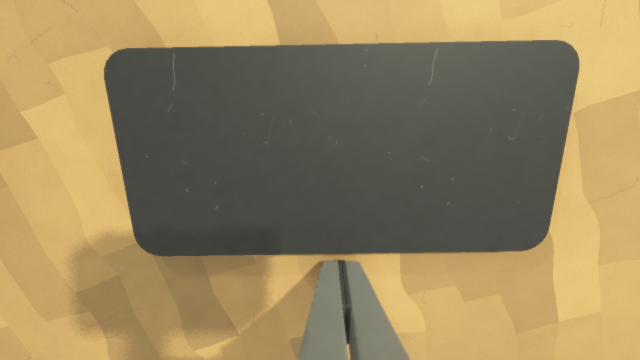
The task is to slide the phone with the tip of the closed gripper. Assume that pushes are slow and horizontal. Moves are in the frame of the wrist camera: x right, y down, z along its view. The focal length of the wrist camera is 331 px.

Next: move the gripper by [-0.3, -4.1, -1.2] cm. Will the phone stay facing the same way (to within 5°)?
Yes
